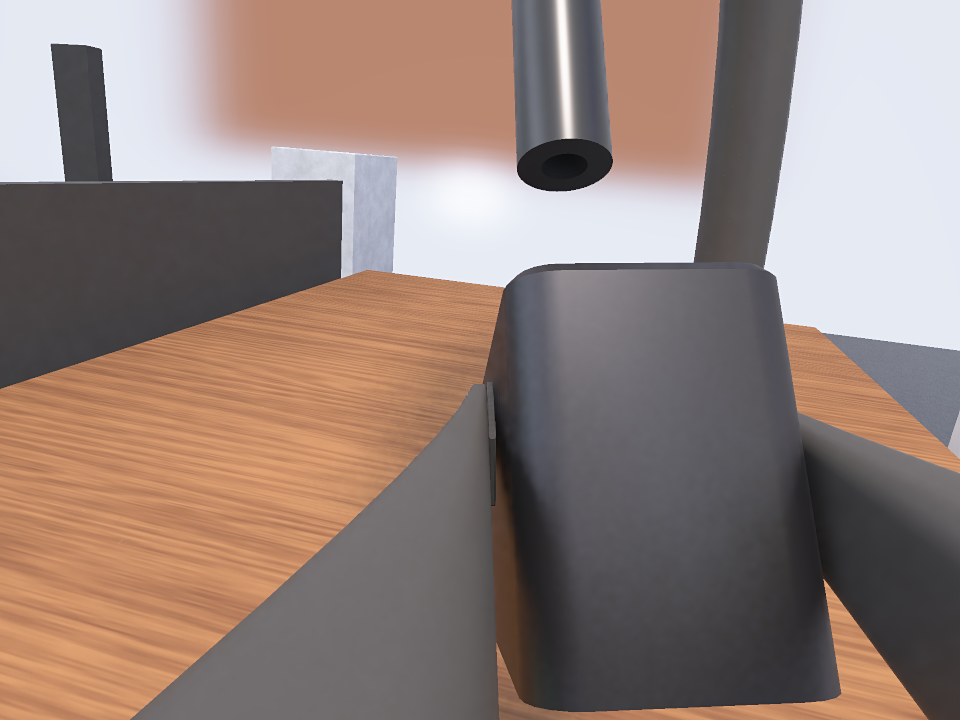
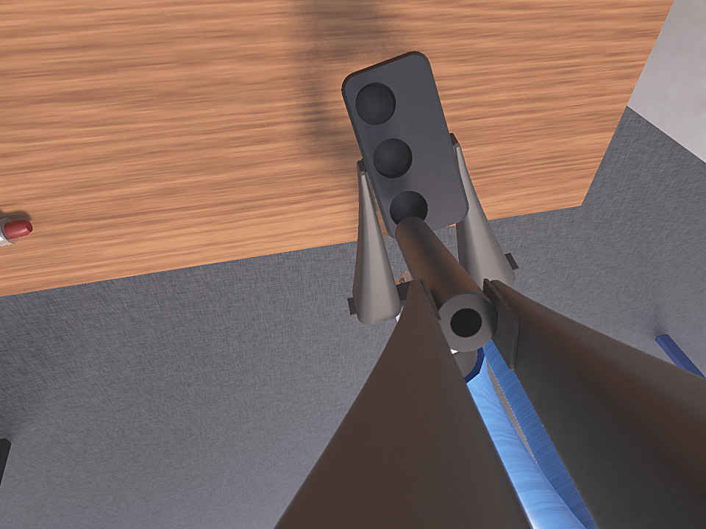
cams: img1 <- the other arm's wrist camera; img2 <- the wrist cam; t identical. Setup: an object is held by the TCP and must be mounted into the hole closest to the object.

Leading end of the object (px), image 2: [411, 233]
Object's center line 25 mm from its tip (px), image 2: [419, 245]
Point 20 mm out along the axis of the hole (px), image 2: [413, 217]
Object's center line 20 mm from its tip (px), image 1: [558, 62]
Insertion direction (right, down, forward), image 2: [0.01, -0.28, 0.96]
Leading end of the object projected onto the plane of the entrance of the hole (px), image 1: [572, 277]
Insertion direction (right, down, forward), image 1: [0.03, 0.97, -0.26]
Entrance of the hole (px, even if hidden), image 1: [580, 293]

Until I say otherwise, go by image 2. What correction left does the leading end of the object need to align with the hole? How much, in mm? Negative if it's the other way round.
0
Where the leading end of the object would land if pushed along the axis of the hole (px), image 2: [407, 224]

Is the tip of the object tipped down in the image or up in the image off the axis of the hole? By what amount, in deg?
0.8° down

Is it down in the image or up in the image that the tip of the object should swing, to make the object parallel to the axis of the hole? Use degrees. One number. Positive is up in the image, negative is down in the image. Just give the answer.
0.8

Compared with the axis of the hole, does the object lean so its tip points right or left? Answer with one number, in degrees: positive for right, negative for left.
-0.6

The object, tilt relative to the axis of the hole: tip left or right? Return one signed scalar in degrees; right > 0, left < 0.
-0.6
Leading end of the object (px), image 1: [564, 167]

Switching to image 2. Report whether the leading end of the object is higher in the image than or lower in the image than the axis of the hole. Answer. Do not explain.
Lower

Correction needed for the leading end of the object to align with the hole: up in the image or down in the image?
Up
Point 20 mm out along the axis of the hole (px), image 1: [572, 184]
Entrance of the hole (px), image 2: [408, 209]
